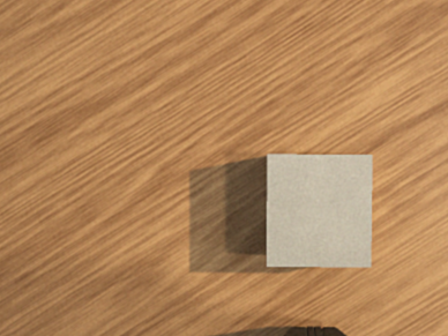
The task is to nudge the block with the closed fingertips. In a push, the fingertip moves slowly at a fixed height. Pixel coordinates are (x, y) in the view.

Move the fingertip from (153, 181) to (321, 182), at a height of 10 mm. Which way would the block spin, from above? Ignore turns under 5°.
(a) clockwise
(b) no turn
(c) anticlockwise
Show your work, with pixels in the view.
In the view, it goes mostly right.
The center of mass is at (317, 208).
The push's line passes above the center of mass.
Pushing right, above the center of mass, turns it clockwise.
Answer: a
